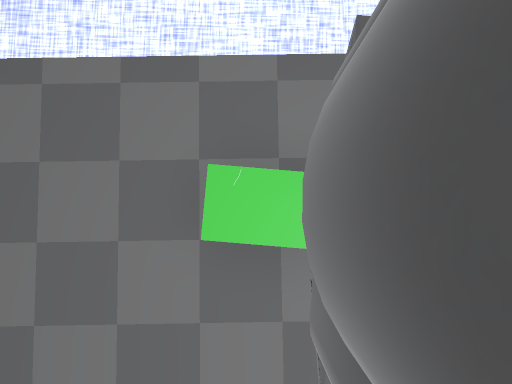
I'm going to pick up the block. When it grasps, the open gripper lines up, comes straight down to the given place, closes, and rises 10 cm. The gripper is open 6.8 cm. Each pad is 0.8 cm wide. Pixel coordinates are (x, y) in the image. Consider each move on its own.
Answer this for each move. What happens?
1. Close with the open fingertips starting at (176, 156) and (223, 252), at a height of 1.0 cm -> It slips out as the fingers close.
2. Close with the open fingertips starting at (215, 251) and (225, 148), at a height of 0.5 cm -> It's held firmly, and lifts cleanly.
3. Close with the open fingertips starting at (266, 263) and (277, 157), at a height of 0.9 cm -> It's held firmly, and lifts cleanly.
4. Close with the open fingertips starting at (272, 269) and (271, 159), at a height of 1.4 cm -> It's held firmly, and lifts cleanly.
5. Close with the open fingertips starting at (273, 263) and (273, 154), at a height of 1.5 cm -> It's held firmly, and lifts cleanly.
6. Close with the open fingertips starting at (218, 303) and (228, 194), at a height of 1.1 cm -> A finger hits the block on the way in.
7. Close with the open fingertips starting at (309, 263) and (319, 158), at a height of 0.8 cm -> It's held firmly, and lifts cleanly.
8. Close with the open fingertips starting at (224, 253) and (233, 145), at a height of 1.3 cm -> It's held firmly, and lifts cleanly.
